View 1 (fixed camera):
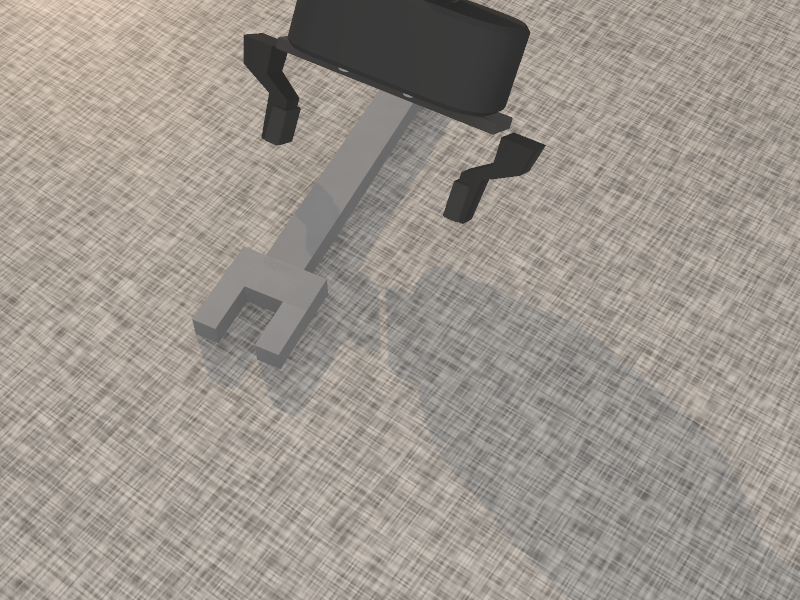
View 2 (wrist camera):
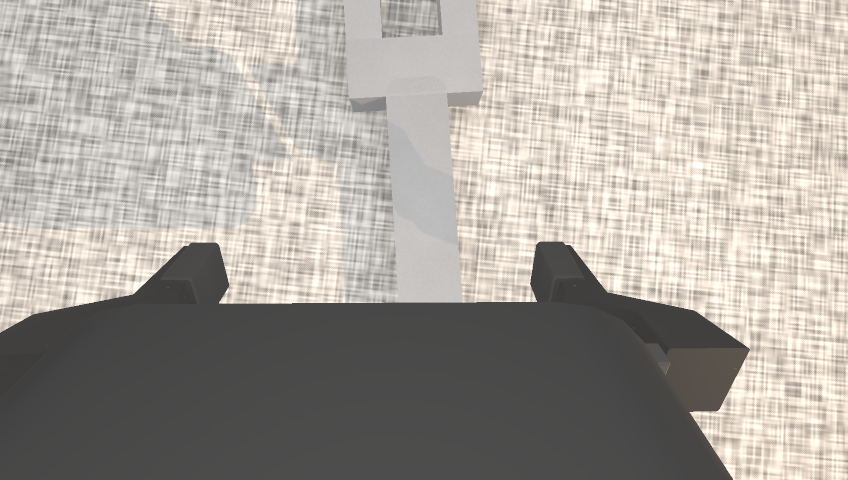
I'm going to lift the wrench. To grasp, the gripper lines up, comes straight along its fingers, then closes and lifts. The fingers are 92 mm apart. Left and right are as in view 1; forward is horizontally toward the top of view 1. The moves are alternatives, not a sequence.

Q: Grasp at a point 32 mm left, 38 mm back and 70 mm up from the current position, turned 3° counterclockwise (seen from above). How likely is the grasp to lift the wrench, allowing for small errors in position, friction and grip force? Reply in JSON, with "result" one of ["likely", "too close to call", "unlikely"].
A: {"result": "unlikely"}

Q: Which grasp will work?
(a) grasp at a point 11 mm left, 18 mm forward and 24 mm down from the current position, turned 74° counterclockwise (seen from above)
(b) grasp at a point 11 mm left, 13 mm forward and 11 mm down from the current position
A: (b)

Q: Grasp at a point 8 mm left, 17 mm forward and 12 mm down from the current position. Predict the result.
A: It's held firmly, and lifts cleanly.

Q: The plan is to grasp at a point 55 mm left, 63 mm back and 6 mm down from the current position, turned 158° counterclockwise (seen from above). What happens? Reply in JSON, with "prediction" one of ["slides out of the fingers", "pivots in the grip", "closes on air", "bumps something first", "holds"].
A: {"prediction": "slides out of the fingers"}

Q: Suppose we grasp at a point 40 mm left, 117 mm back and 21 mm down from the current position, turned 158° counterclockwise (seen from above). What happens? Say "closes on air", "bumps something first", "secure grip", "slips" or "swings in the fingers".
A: bumps something first

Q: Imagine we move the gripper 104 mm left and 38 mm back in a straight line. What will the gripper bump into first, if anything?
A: Nothing

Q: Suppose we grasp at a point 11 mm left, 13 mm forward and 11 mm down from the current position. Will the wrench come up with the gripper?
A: Yes

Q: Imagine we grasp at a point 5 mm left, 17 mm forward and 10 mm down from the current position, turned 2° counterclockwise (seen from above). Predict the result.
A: It's held firmly, and lifts cleanly.

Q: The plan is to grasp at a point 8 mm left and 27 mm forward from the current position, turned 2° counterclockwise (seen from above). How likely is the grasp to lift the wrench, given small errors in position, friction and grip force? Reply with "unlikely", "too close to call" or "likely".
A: unlikely

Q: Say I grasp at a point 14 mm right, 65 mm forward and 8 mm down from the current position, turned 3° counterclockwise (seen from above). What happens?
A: It swings in the fingers, since they grip too far from its center of mass.

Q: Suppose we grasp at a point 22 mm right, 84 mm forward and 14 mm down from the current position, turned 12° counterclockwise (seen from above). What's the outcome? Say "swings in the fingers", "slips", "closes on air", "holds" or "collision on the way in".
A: swings in the fingers

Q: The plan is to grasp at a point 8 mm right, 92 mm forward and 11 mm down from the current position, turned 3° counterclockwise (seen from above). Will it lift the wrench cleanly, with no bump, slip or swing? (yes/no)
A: no
